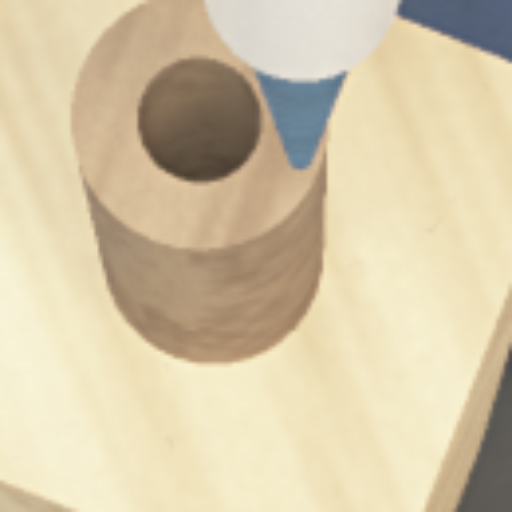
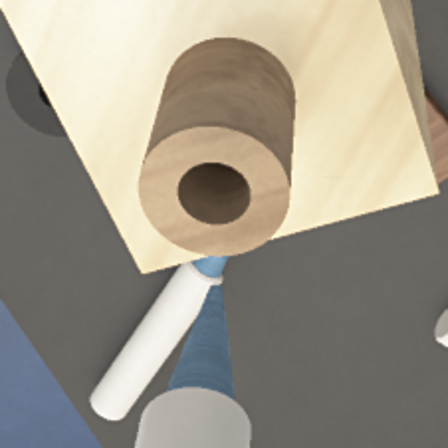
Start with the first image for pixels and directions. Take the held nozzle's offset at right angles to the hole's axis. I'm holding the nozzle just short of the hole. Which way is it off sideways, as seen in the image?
Right.
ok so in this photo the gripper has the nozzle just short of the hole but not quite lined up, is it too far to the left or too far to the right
too far to the right
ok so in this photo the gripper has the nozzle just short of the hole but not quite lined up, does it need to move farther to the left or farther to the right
farther to the left
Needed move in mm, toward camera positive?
-7.5 mm
